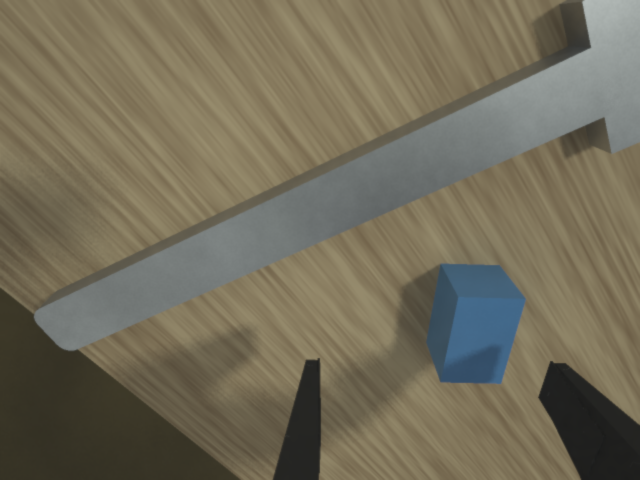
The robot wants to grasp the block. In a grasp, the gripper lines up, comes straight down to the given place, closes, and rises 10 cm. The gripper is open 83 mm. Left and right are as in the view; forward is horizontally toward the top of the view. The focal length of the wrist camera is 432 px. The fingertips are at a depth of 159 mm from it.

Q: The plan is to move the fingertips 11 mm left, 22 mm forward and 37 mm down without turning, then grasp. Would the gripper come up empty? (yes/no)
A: yes
